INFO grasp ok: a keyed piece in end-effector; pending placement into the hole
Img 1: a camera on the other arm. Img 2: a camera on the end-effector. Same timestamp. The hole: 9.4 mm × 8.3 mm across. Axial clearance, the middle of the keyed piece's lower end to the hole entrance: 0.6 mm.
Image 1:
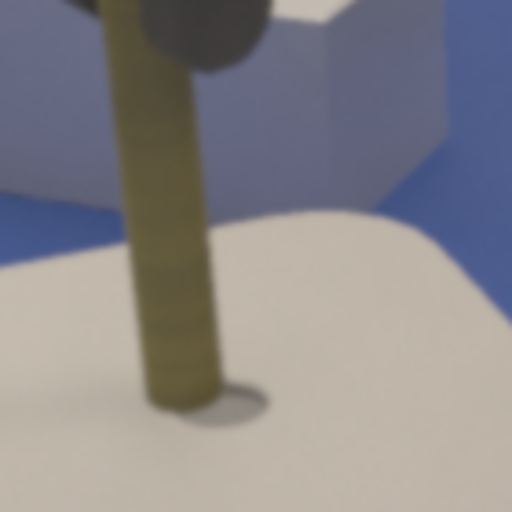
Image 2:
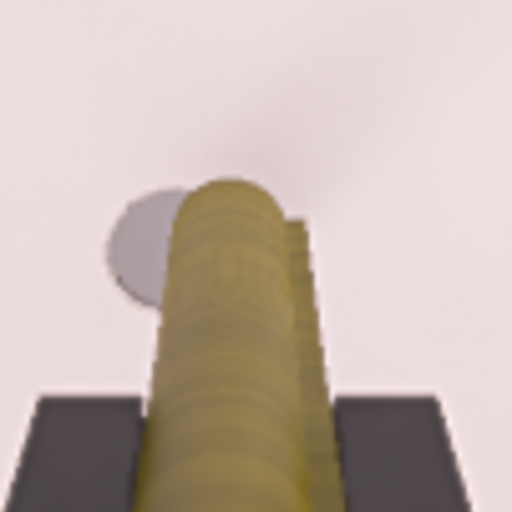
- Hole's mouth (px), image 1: [222, 402]
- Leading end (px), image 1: [185, 389]
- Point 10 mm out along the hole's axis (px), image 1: [215, 301]
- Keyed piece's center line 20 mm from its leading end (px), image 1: [164, 199]
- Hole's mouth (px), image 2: [174, 253]
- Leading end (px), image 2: [229, 233]
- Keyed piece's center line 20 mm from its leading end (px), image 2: [227, 327]
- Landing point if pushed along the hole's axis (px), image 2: [229, 230]
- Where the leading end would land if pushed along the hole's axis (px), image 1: [185, 395]

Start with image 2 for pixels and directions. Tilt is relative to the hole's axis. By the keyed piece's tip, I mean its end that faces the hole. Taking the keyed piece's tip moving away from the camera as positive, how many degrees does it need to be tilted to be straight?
-7°

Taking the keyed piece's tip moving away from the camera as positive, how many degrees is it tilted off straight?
7°

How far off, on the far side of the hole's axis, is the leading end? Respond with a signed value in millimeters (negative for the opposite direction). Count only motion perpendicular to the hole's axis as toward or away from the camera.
-0.8

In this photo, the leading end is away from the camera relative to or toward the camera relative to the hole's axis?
Toward

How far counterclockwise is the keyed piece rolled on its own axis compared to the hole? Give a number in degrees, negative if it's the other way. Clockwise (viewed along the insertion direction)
23

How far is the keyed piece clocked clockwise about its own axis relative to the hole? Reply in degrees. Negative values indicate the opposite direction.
-23

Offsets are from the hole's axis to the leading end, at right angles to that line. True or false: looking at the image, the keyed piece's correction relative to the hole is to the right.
False

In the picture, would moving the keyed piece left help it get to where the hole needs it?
Yes

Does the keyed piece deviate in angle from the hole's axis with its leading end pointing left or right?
Right

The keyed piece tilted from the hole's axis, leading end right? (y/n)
Yes
